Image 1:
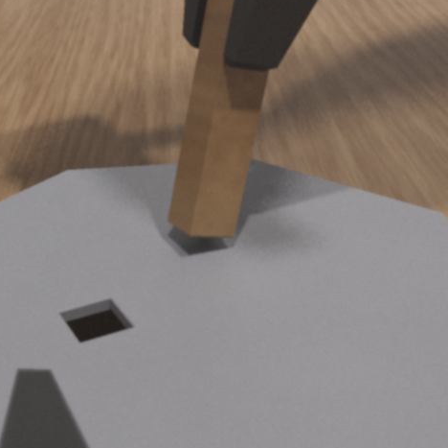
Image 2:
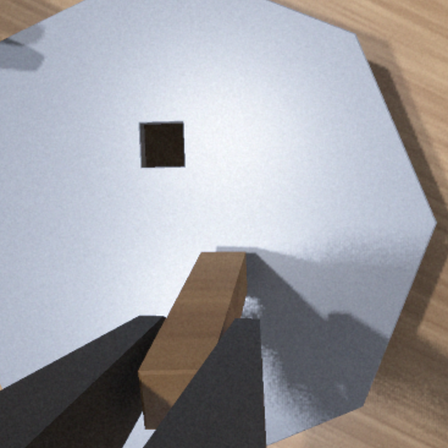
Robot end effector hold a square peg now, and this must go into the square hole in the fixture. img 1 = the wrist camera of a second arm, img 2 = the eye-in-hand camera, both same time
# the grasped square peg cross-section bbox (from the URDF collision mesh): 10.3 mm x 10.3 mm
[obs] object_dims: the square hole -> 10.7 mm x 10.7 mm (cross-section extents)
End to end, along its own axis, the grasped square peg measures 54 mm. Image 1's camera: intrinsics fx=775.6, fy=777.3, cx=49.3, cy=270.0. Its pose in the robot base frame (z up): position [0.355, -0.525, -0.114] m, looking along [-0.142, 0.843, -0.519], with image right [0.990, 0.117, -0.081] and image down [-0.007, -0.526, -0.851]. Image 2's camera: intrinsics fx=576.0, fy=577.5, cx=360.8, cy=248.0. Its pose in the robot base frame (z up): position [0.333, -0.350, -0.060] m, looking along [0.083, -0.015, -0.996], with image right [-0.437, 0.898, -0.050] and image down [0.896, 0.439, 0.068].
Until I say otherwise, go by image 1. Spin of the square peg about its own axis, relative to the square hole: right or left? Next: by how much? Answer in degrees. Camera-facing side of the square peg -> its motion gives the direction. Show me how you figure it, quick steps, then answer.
Across its tip, its midline runs from x=179, y=229 to x=219, y=231
Matched to the square hole, that would run from x=180, y=230 to x=218, y=230
So it's rolled about 2° left
=> left, 2 degrees

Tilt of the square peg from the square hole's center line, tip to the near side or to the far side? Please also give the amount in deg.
near side, 14 degrees

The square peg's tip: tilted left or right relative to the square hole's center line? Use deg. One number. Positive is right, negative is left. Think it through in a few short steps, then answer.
Tip at x=199, y=230
30 mm back along its center line: x=228, y=86
If it were straight, that would be at x=202, y=92
The difference has a component of 28.4 px right
At about 5.24 px/mm, that's 28.4 / 5.24 = 5.4 mm
Its rear end leans asin(5.4 / 30) = 10° that way, so its tip points left
=> -10

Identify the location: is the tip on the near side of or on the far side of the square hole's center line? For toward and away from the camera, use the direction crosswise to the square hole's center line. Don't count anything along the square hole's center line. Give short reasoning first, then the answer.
Image 1: tip at x=199, y=230, square hole at x=95, y=319
Image 2: tip at x=224, y=271, square hole at x=162, y=144
Let g be the gap along the axis, d the offset away from image 1's camera, and s the offset to the right in image 1
s ≈ 20.7 mm
In image 1 it looks 17.3 mm out along the axis: 0.82 g + 0.57 d - 0.05 s = 17.3
In image 2 it looks -20.3 mm out along the axis: 0.38 g - 0.91 d + 0.15 s = -20.3
Solving: g = 3.5 mm, d = 27.2 mm
=> far side
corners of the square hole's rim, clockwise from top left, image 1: x=58, y=311, x=110, y=297, x=134, y=326, x=80, y=342
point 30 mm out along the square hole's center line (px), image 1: x=86, y=171
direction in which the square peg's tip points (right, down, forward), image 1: [-0.13, 0.94, 0.32]
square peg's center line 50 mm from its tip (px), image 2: x=181, y=388
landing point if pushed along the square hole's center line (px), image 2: x=228, y=269
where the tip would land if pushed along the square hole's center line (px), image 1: x=199, y=244

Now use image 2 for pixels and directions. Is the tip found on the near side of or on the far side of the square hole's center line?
near side

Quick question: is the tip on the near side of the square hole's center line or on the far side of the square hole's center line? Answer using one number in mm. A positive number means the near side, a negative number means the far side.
16.1

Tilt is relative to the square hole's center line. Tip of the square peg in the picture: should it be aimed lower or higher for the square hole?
lower

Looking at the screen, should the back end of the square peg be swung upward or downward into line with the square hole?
upward
